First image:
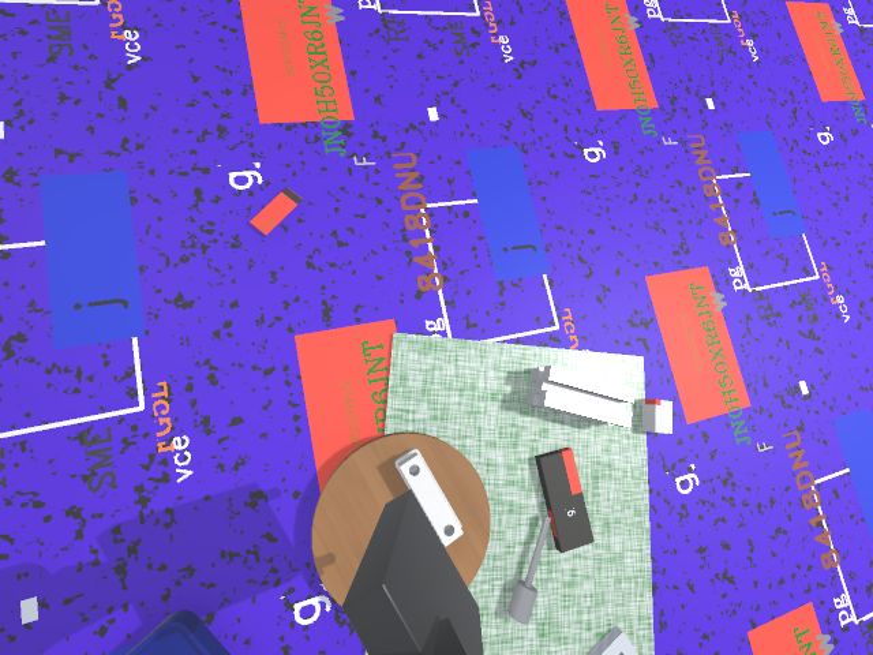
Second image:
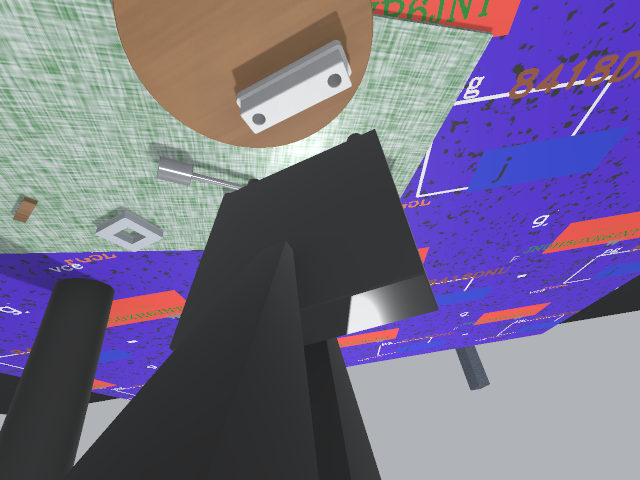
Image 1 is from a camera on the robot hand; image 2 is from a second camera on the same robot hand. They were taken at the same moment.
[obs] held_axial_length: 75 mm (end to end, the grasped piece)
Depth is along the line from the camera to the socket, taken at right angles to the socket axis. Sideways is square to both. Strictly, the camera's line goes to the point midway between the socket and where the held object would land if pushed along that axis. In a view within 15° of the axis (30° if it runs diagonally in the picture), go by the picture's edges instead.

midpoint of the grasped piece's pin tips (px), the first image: (433, 541)

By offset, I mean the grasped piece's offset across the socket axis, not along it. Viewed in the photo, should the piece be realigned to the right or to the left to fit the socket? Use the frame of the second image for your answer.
Right
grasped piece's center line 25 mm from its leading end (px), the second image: (301, 200)
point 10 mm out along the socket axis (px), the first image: (434, 505)

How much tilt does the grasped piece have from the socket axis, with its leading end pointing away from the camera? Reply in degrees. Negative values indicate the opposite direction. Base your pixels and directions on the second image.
15

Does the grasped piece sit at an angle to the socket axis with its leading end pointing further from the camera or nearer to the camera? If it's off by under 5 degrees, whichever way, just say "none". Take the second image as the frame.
further
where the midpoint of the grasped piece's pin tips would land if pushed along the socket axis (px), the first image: (418, 506)
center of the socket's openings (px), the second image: (295, 100)
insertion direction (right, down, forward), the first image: [-0.20, 0.16, 0.97]
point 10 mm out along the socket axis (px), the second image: (297, 112)
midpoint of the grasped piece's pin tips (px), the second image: (303, 163)

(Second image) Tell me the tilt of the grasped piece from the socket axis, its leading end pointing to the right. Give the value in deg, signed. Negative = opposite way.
6

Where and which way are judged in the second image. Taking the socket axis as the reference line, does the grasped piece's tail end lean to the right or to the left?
left
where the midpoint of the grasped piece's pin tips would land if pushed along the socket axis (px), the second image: (290, 84)

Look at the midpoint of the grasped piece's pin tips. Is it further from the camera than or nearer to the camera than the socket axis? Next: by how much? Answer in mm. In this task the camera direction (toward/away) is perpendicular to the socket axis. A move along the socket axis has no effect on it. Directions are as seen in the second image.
9.0 mm nearer

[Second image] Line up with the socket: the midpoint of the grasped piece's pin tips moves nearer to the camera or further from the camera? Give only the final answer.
further
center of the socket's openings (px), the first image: (431, 500)
